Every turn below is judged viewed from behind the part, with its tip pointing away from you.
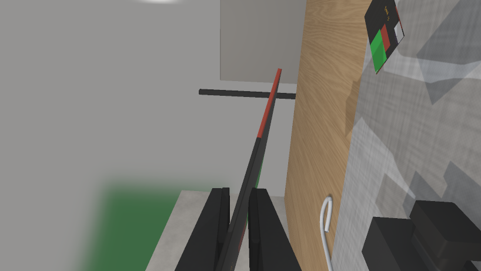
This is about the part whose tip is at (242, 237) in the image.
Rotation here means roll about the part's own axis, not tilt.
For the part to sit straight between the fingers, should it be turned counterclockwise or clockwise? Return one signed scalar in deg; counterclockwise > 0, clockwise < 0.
+17
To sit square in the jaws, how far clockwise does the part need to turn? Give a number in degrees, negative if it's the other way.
-17
